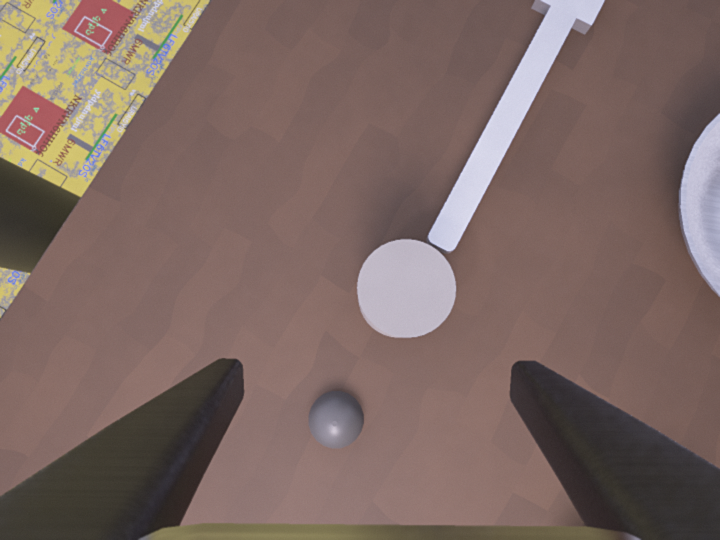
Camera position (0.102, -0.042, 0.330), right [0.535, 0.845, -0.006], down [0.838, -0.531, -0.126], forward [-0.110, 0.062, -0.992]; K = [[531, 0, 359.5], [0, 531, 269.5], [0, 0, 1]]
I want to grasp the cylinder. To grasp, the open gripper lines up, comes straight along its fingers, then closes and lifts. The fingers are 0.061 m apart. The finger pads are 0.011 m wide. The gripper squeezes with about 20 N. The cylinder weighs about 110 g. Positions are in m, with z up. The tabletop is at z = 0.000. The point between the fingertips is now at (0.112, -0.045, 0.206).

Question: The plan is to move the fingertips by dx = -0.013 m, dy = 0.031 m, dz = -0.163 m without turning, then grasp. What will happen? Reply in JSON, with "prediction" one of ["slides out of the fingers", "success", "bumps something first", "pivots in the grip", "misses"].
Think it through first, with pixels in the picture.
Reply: Open fingertips: (347, 303) and (460, 304)
Their height above the table: 0.043 m
Way in: clear.
The fingers overlap it by 0.021 m from their tips.
Width at the pads: 0.049 m
Once gripped, the pads press on it about 5° from head-on.
Weight: about 110 g
Center of mass: (402, 292)
The pads can hold that.
Answer: {"prediction": "success"}
